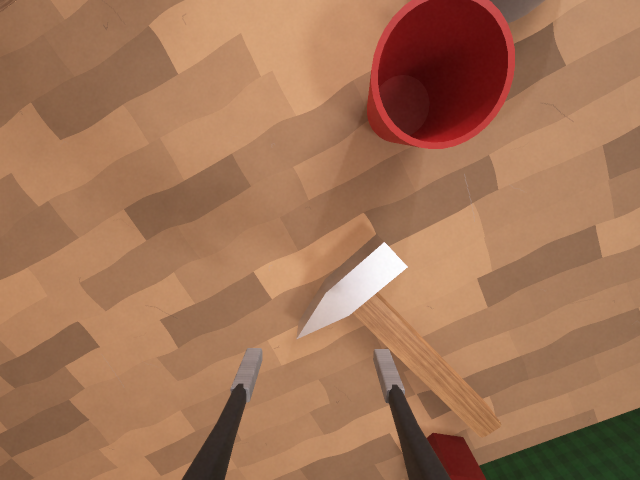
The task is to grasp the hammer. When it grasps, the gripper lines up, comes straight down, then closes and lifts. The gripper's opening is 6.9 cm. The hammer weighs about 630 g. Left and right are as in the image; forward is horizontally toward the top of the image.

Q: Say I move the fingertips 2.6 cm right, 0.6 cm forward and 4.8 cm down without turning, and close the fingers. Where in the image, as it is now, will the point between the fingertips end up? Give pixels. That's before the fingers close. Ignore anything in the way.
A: [351, 306]

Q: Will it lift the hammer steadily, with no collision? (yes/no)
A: no

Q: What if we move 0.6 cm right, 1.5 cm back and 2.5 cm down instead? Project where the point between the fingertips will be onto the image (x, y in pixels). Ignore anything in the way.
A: [327, 349]

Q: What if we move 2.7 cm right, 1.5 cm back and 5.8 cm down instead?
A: [350, 323]

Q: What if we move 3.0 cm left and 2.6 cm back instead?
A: [272, 388]

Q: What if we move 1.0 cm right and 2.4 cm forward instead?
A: [335, 320]

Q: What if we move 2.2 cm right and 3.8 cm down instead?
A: [347, 320]

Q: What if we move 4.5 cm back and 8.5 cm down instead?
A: [318, 334]

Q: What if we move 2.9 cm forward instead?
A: [317, 312]
